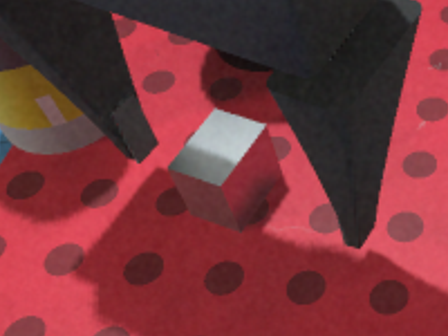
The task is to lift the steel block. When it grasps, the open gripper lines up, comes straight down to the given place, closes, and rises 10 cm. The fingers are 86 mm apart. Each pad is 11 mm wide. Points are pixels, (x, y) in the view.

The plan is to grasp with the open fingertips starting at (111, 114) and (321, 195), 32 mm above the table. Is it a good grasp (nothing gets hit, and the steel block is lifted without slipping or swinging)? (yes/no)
no
